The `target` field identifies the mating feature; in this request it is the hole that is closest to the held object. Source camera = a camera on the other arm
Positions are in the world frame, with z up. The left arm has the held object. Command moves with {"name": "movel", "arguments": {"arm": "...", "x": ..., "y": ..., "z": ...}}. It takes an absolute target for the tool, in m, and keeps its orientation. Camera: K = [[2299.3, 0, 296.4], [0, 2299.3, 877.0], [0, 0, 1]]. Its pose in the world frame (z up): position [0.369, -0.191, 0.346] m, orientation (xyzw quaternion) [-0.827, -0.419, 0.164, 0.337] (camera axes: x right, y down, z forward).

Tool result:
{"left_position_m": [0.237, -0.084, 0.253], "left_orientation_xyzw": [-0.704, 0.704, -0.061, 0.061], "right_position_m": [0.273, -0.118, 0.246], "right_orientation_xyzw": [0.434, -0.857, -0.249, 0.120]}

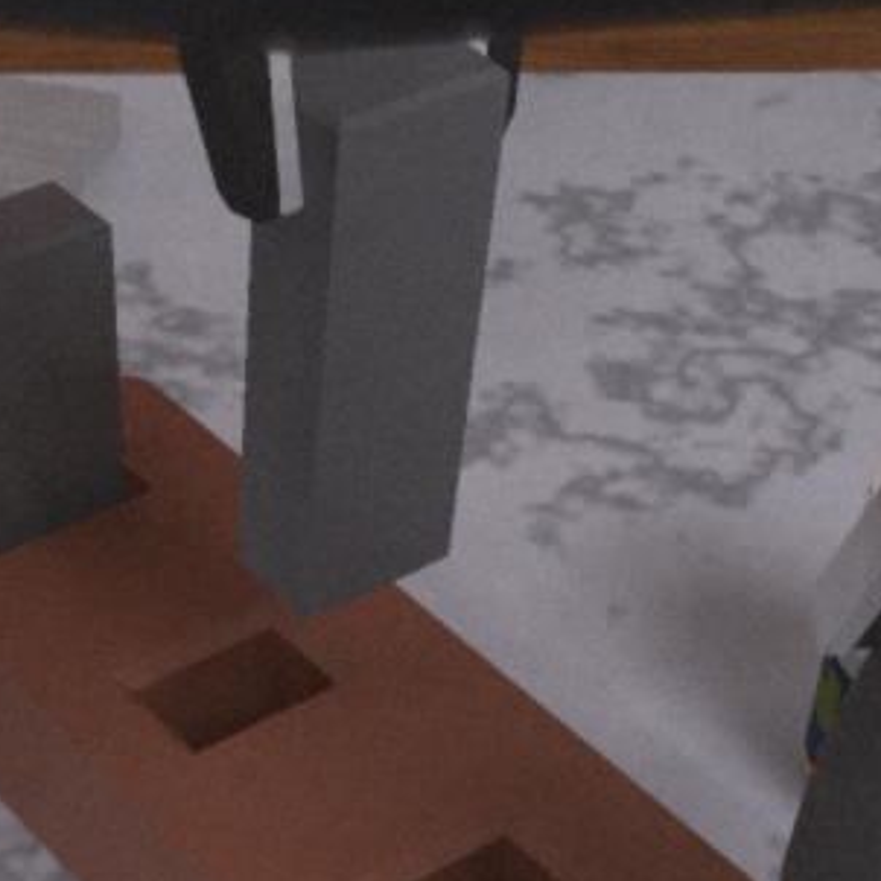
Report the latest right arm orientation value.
[0.434, -0.857, -0.249, 0.120]
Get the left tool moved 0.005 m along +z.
{"name": "movel", "arguments": {"arm": "left", "x": 0.237, "y": -0.084, "z": 0.258}}
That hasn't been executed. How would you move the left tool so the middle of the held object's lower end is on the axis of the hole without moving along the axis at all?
{"name": "movel", "arguments": {"arm": "left", "x": 0.225, "y": -0.088, "z": 0.253}}
